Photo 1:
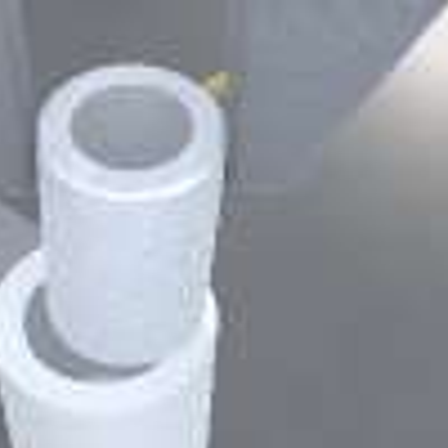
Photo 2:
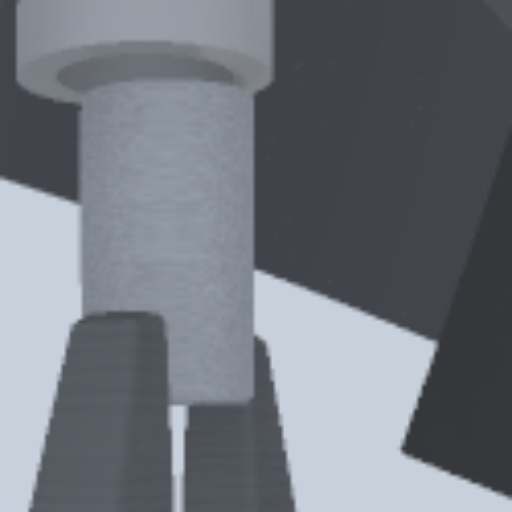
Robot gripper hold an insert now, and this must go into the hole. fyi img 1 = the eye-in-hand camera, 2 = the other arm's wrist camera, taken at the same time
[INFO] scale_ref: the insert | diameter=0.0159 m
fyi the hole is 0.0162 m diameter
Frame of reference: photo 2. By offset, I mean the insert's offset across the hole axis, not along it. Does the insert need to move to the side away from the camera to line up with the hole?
No
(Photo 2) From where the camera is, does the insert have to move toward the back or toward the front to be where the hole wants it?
front
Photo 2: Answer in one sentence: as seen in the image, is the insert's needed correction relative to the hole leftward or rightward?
Its needed correction is leftward.
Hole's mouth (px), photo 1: [102, 318]
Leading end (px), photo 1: [126, 301]
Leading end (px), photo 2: [167, 98]
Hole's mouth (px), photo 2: [144, 77]
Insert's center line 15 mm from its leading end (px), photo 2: [167, 255]
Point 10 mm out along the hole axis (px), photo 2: [144, 181]
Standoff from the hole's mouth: 1.6 mm
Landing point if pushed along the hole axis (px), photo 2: [167, 82]
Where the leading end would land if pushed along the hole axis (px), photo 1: [127, 310]
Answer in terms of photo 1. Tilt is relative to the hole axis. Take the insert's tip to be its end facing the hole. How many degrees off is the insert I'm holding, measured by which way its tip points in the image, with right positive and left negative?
-2°
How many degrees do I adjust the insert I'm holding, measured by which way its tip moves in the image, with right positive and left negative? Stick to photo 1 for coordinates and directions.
2°
